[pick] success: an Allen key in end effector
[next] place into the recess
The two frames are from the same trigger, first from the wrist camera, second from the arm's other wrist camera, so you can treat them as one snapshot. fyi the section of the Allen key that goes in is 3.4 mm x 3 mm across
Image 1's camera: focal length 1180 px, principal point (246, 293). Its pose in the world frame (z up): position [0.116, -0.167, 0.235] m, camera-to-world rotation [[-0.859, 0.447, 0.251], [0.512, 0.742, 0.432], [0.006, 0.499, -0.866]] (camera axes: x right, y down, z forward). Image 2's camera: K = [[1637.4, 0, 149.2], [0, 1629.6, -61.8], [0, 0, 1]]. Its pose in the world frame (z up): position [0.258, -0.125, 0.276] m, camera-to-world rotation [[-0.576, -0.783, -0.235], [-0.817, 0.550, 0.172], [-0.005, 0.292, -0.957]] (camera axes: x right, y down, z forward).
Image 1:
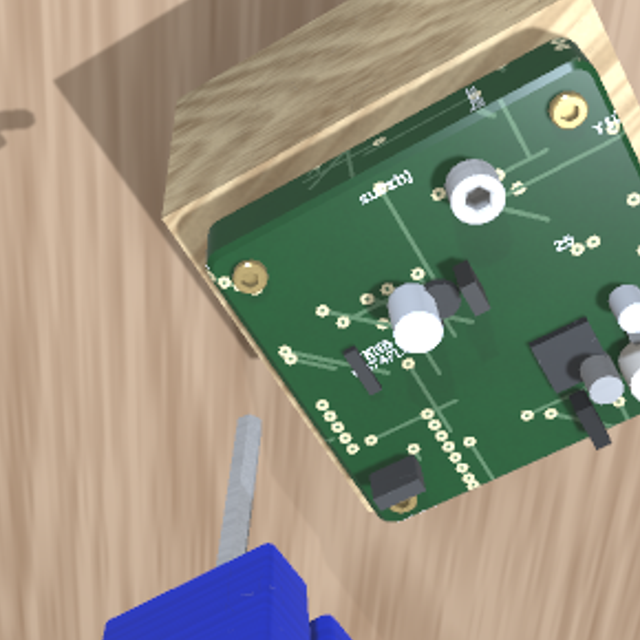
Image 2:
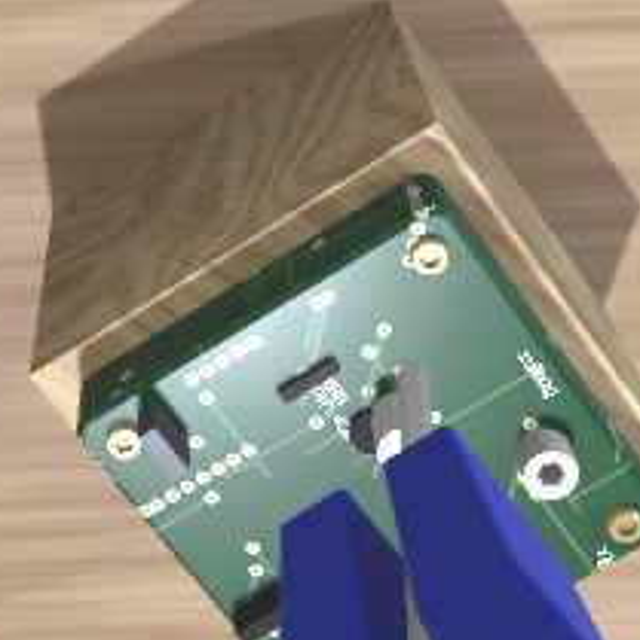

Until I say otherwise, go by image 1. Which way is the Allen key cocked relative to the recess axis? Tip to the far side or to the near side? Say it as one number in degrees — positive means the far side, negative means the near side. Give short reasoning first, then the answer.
Tip at (250, 422)
20 mm back along its center line: (233, 543)
If it were straight, that would be at (251, 529)
The difference has a component of 12.8 px to the far side
At about 6.9 px/mm, that's 12.8 / 6.9 = 1.9 mm
Its rear end leans asin(1.9 / 20) = 5° that way, so its tip points to the near side
So: -5

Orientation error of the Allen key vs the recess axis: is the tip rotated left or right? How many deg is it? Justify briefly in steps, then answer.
Tip at (250, 422)
20 mm back along its center line: (233, 543)
If it were straight, that would be at (251, 529)
The difference has a component of 21.5 px left
At about 8.83 px/mm, that's 21.5 / 8.83 = 2.4 mm
Its rear end leans asin(2.4 / 20) = 7° that way, so its tip points right
So: right, 7 degrees

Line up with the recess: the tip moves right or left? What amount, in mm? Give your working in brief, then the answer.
Tip at (250, 422), recess at (478, 199)
Gap along the axis ≈ 22.3 mm
Pushed straight in, it lands at (248, 329)
Its miss has a component of 249.2 px left
Scale that way ≈ 7.25 px/mm
Offset = 249.2 / 7.25 = 34.4 mm
So: right, 34.4 mm

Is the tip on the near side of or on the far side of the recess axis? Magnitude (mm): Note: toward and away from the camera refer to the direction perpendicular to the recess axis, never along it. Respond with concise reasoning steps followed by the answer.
Image 1: tip at (250, 422), recess at (478, 199)
Image 2: tip at (412, 372), recess at (551, 475)
Let g be the gap along the axis, d the offset away from image 1's camera, and s the offset to the right in image 1
s ≈ -34.3 mm
In image 1 it looks 15.2 mm out along the axis: 0.47 g + 0.86 d + 0.2 s = 15.2
In image 2 it looks -14.8 mm out along the axis: 0.6 g - 0.07 d + 0.79 s = -14.8
Solving: g = 22.1 mm, d = 13.6 mm
So: far side, 13.6 mm
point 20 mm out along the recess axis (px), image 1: (507, 271)
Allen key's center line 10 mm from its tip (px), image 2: (415, 415)
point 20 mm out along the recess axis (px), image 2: (589, 577)
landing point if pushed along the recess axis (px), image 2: (385, 275)
